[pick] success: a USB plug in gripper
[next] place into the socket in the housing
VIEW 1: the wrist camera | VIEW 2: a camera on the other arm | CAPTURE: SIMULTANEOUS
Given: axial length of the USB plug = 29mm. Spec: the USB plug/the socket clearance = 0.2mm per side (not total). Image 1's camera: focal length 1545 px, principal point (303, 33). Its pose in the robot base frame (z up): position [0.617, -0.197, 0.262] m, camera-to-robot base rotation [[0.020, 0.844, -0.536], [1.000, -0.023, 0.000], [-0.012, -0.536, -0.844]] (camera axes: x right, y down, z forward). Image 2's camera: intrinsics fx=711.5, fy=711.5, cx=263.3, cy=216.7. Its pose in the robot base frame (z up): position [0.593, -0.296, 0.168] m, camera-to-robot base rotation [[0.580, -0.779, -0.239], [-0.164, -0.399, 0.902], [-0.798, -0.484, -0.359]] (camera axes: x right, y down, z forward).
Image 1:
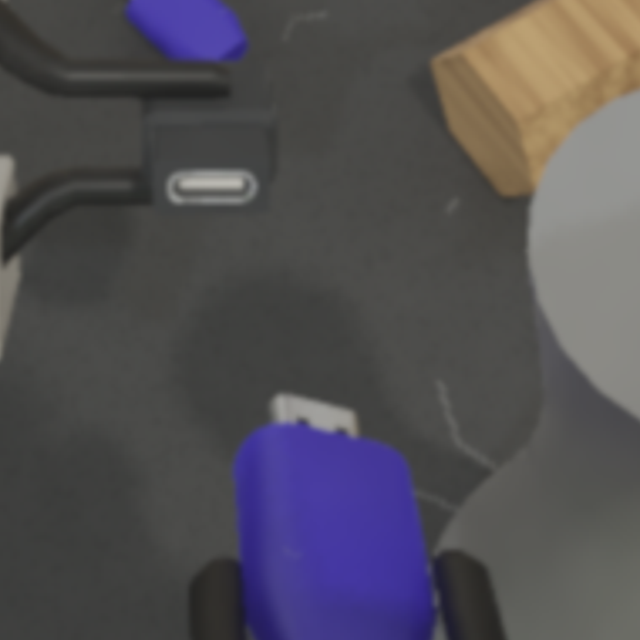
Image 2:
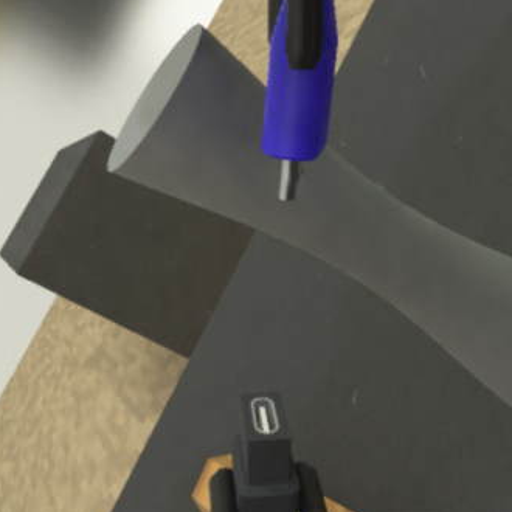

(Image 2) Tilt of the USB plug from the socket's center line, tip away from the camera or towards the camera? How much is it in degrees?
Towards, 1°
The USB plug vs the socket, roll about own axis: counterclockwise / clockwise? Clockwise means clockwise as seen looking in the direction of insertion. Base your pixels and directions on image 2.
Clockwise
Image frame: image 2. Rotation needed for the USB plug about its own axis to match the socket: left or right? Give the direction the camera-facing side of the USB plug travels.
Right
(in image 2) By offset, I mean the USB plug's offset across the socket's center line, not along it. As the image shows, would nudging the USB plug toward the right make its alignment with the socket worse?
Yes
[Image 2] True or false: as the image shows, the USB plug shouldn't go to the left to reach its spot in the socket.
False
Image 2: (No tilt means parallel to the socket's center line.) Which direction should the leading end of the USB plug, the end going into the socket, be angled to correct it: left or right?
right
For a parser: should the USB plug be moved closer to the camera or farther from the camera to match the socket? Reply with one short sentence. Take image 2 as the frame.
It should be moved closer to the camera.
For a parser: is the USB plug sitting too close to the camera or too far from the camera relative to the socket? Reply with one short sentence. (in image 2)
It is too far from the camera.
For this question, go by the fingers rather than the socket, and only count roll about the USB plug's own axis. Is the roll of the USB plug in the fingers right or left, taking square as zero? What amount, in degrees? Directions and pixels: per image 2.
Left, 20°
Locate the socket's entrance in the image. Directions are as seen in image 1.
(211, 187)
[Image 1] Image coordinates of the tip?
(314, 411)
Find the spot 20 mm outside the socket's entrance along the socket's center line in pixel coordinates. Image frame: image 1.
(216, 285)
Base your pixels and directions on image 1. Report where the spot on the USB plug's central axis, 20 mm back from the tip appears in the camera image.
(337, 584)
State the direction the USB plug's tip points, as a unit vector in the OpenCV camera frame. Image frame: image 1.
[-0.09, -0.45, 0.89]
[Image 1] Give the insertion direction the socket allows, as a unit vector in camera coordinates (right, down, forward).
[-0.08, -0.38, 0.92]
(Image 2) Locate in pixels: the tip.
(290, 194)
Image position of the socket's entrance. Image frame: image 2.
(264, 415)
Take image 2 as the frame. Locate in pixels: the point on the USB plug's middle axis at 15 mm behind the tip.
(300, 96)
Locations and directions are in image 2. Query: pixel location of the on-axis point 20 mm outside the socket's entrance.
(265, 300)
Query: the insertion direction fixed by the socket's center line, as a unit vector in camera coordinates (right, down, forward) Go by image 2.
[-0.01, 0.94, 0.34]
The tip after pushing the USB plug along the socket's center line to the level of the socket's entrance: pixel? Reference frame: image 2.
(286, 383)
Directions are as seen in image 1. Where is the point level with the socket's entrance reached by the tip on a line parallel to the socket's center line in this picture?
(287, 224)
